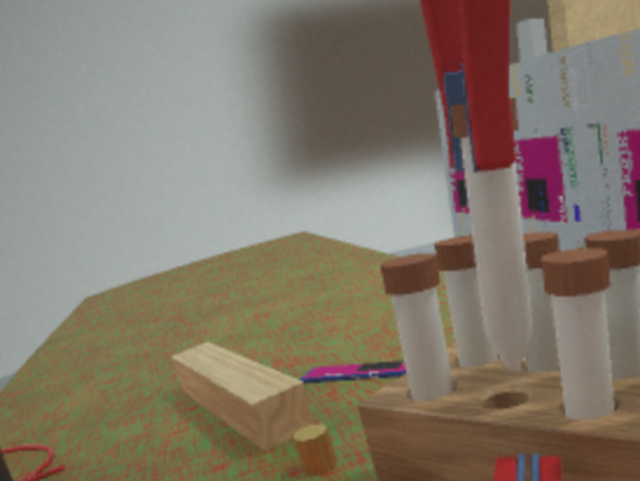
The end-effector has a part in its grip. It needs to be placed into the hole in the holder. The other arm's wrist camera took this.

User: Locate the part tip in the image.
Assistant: [514, 369]

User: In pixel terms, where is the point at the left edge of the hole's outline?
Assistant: [481, 400]

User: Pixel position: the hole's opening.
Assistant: [504, 397]

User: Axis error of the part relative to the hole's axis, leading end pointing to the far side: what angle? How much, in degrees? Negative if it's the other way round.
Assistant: +2

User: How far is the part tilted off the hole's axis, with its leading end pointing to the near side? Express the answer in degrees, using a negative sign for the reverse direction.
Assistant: -2

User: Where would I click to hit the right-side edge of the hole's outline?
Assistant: [528, 393]

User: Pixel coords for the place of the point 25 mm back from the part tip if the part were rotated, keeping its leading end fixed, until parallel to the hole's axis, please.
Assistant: [503, 294]

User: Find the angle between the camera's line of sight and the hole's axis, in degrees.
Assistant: 67

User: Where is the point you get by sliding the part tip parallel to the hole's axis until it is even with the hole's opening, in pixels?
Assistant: [518, 394]

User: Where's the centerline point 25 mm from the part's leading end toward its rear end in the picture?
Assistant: [504, 295]

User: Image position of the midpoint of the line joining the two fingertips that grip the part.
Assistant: [481, 169]

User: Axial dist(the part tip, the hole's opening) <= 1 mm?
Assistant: no
